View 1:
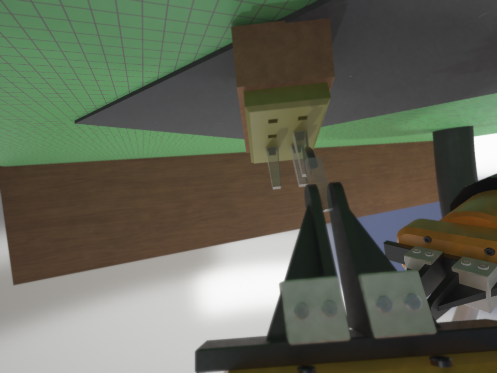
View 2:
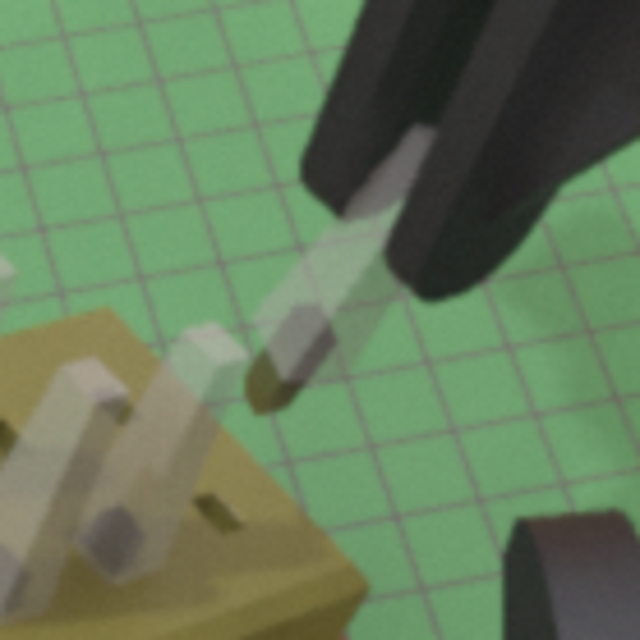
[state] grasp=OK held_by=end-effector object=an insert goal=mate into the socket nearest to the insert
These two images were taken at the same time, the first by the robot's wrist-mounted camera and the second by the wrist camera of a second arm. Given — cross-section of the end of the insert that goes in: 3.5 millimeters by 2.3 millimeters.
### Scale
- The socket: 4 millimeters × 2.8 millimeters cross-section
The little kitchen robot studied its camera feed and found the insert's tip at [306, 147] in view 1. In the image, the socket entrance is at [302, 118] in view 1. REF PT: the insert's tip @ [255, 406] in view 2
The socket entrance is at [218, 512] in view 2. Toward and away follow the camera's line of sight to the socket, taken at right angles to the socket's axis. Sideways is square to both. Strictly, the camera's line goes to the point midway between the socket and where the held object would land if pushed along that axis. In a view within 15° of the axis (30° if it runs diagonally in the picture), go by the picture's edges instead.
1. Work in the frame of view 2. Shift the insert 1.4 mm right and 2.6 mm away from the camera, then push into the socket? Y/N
No. Swing the insert's back end 6 deg left and 3 deg away from the camera, pivoting on its leading end. Turn it 16 deg counterclockwise, as seen from its back end. Then make that move, and guide it straight in.
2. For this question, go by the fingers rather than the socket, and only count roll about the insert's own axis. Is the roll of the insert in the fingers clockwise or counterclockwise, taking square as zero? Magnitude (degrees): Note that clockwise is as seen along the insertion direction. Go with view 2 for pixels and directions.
Unclear from this view: somewhere between 32 deg clockwise and 7 deg counterclockwise. I'd look again from closer, or from another side.
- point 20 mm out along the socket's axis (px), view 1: [310, 159]
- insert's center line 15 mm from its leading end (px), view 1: [317, 179]
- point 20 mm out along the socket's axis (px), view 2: [319, 326]
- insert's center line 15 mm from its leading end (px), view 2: [352, 274]
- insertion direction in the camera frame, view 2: [-0.31, 0.69, 0.65]
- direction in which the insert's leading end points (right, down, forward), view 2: [-0.38, 0.60, 0.70]
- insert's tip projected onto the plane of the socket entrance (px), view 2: [192, 522]
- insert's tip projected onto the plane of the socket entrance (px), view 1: [302, 122]
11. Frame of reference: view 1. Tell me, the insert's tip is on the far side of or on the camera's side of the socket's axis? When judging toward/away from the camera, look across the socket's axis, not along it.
far side
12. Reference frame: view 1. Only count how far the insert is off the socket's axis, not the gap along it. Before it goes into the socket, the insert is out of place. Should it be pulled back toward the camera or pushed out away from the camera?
Pulled back
